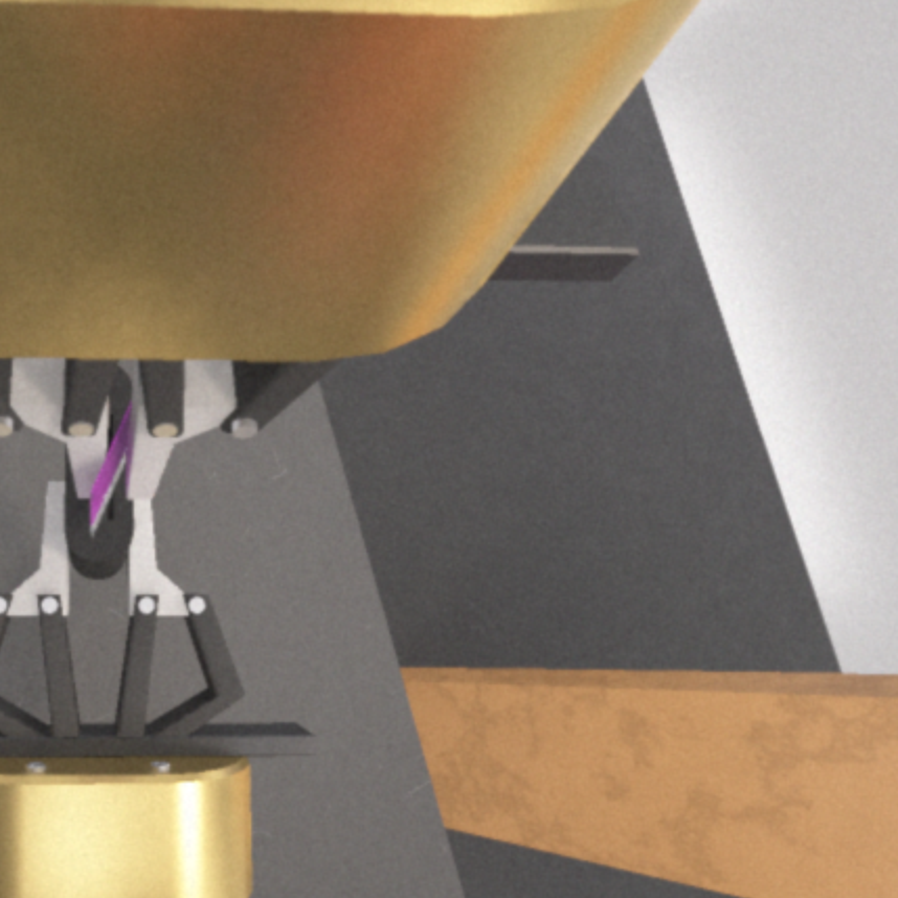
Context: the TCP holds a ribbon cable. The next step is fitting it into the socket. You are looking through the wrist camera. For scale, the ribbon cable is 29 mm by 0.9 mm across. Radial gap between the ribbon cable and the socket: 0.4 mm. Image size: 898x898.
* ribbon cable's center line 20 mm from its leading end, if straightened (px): (115, 465)

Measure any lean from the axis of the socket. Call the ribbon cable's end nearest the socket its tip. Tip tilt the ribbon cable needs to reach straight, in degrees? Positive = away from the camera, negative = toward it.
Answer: +4°

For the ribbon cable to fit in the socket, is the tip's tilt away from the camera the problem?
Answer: No

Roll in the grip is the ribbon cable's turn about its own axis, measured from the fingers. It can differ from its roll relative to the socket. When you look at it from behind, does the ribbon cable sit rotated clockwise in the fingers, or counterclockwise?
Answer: clockwise

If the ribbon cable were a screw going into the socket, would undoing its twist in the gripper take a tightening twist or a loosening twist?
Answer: It would take a loosening twist of 23 degrees.
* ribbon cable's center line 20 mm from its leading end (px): (115, 459)
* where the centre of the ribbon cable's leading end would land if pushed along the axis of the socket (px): (112, 490)
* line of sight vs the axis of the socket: 16°
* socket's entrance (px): (110, 465)
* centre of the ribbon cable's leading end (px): (112, 487)

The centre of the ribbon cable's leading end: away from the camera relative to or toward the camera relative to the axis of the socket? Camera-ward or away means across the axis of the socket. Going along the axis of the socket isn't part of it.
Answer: toward

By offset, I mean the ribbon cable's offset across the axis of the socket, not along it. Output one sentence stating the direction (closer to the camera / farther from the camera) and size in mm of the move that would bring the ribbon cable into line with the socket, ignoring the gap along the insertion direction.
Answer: Move it 7 mm farther from the camera.

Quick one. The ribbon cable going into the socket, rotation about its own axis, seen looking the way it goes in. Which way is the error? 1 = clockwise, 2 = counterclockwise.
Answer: 1
